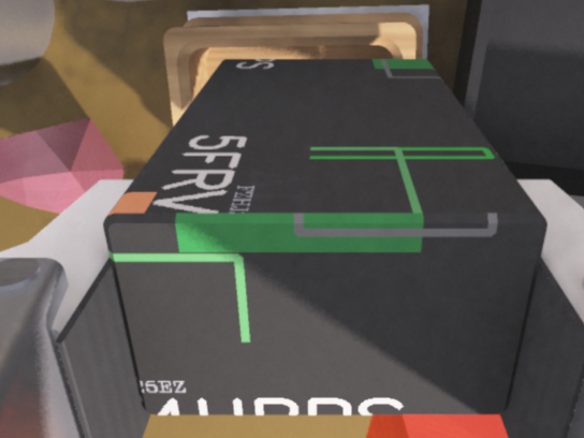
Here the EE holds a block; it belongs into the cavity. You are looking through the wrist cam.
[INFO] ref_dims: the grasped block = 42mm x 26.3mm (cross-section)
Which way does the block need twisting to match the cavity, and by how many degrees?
Counterclockwise, 1.8°
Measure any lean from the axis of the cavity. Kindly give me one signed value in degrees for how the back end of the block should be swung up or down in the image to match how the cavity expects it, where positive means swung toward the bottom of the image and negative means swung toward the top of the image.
-7.8°
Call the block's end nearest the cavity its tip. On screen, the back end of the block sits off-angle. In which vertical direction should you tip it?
Up
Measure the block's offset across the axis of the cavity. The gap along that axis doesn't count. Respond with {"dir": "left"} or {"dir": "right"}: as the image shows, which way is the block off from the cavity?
{"dir": "right"}
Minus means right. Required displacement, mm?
9.4 mm
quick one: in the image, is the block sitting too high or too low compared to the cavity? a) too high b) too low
a
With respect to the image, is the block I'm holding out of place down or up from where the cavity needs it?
up
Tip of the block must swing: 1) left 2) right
2
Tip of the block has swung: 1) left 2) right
1
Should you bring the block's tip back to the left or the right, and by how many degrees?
The right, 7.3°
